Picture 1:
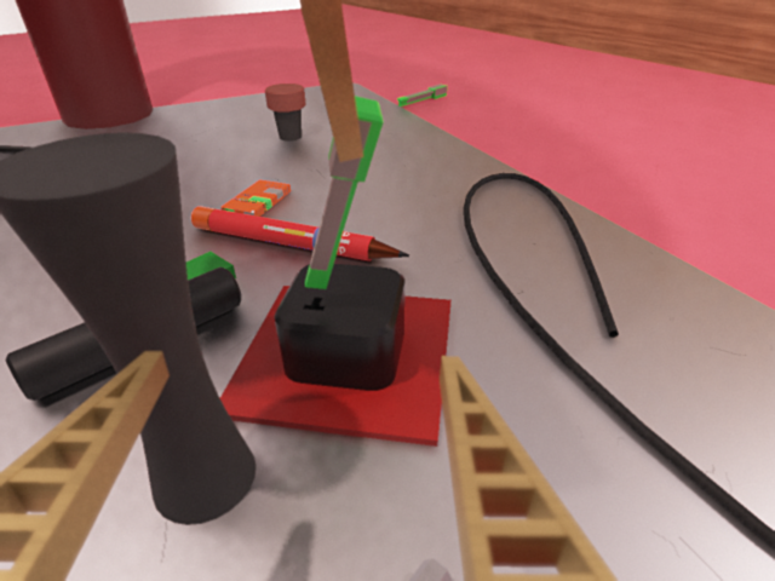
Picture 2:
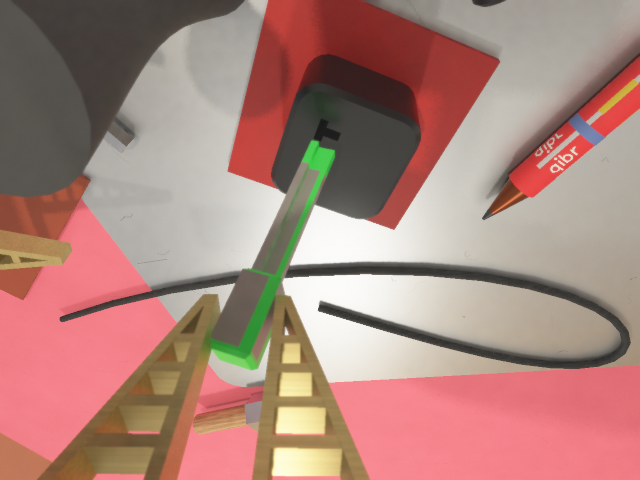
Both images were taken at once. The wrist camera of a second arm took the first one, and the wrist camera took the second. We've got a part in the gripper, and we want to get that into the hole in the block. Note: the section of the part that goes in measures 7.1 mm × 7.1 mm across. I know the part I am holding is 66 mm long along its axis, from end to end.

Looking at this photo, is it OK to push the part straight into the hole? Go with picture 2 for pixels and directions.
Not yet. Tilt the part's back end 9.3° right and 17.6° towards the camera, pivoting on its leading end. Twist it 18.5° clockwise, as seen from its back end. Shift the part 0.7 mm towards the camera. Then push it straight in.
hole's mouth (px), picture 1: [315, 303]
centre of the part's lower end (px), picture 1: [315, 281]
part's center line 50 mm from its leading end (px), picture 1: [348, 158]
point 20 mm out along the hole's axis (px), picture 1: [310, 256]
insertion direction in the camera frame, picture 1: [0.01, 0.81, 0.59]
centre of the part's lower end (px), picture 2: [323, 150]
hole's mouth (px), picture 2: [328, 133]
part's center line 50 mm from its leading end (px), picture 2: [259, 295]
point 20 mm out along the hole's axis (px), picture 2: [321, 166]
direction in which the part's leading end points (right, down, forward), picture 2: [0.31, -0.80, 0.51]
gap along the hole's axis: 10.0 mm
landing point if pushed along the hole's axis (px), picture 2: [326, 135]
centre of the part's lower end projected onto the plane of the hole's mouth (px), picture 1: [317, 303]
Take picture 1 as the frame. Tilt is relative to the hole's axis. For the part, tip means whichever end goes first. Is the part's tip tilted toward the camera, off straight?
No.
